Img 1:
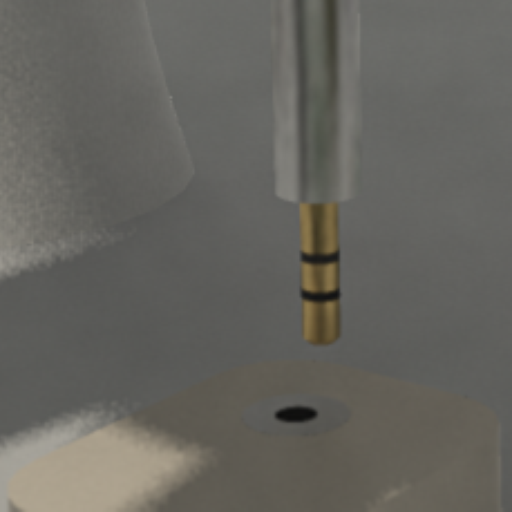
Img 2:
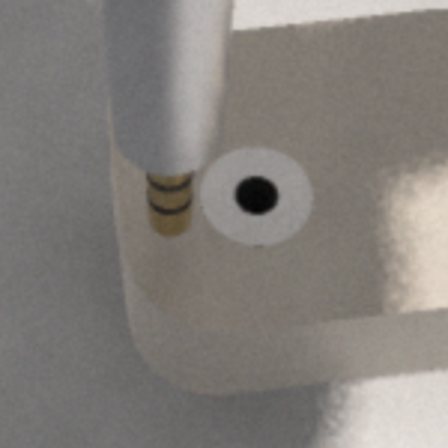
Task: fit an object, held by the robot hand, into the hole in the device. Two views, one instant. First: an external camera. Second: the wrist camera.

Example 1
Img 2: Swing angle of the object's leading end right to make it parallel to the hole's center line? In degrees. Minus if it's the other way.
-1

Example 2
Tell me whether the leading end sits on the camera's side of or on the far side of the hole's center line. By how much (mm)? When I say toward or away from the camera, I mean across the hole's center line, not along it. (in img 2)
5.2 mm to the camera's side

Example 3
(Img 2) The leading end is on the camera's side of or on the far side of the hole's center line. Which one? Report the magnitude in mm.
5.2 mm to the camera's side
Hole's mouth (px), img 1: x=296, y=415
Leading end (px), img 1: x=321, y=341
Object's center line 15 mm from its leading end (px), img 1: x=318, y=180
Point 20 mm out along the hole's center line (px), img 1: x=288, y=194
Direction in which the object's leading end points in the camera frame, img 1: [0.02, 0.99, 0.17]
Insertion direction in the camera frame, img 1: [0.03, 0.98, 0.18]
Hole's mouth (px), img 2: x=256, y=195
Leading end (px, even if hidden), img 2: x=170, y=220
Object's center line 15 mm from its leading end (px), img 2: x=169, y=119
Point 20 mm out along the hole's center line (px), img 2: x=280, y=55
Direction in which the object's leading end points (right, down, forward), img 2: [0.02, 0.43, 0.90]
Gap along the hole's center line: 3.6 mm
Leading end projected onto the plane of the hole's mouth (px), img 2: x=169, y=241
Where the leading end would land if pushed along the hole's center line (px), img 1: x=323, y=379
